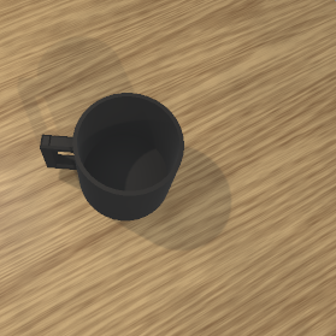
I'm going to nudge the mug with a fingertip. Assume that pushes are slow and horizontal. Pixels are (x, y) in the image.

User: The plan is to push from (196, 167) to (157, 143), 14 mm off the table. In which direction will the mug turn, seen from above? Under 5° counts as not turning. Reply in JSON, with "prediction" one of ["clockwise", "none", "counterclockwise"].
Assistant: {"prediction": "counterclockwise"}
